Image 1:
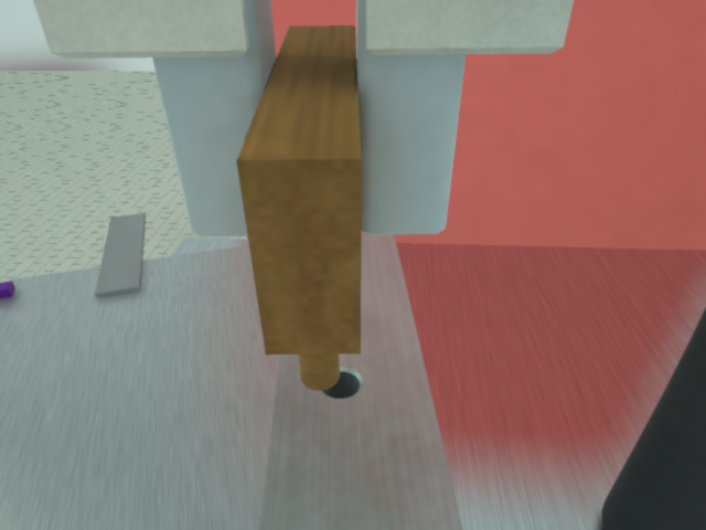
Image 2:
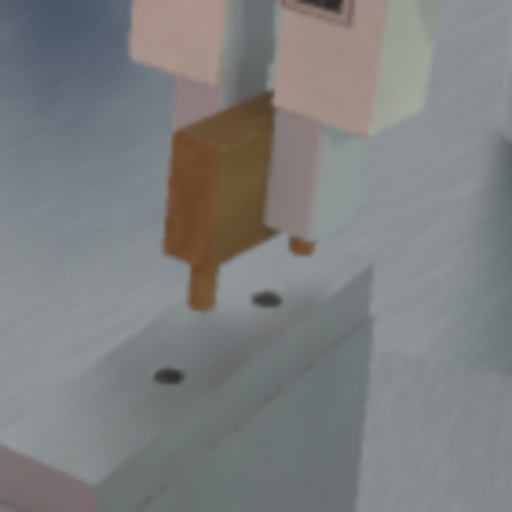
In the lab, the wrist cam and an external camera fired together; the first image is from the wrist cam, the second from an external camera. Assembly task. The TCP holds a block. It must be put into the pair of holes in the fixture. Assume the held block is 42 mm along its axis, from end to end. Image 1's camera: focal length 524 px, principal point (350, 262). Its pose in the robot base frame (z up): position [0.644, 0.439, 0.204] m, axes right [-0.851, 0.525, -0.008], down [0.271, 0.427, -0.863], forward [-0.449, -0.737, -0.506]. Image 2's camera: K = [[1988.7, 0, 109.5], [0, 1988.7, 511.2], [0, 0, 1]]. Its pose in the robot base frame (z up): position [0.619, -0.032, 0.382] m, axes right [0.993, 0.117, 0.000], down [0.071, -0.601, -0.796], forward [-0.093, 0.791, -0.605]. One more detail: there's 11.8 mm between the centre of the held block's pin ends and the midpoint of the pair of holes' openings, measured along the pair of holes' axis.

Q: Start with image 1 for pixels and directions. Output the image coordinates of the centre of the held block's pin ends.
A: (324, 295)
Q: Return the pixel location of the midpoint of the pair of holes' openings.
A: (338, 316)
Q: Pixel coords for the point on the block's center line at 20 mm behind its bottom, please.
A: (320, 203)
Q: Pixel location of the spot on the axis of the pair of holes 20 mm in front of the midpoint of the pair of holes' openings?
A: (336, 234)
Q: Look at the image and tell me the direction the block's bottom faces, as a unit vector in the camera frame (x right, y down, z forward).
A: [0.01, 0.80, 0.59]
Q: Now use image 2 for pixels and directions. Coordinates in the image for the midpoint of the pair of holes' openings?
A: (219, 335)
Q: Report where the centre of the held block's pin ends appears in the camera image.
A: (252, 278)
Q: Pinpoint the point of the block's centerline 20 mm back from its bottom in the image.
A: (262, 197)
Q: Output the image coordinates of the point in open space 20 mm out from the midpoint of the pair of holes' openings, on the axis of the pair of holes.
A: (222, 259)
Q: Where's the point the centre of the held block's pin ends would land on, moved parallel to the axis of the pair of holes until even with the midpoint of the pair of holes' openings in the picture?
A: (250, 322)
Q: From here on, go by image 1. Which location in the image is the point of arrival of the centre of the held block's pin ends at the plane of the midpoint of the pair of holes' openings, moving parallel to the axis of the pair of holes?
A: (326, 343)
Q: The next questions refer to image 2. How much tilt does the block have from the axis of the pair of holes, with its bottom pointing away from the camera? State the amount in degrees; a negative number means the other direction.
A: -5.0
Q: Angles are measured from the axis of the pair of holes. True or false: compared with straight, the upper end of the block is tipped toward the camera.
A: False
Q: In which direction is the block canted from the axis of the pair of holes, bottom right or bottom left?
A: Left
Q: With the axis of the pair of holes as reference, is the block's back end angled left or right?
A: Right
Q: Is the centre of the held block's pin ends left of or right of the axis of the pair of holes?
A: Right
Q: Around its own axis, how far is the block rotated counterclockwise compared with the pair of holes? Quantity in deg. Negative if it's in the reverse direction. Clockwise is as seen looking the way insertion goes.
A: -1.8
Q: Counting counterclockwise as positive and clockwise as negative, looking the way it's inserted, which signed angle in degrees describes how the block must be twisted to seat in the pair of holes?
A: 1.8°
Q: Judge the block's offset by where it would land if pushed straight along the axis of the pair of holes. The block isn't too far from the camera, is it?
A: Yes, it is.
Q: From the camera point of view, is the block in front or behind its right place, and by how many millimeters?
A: Behind, 6 mm
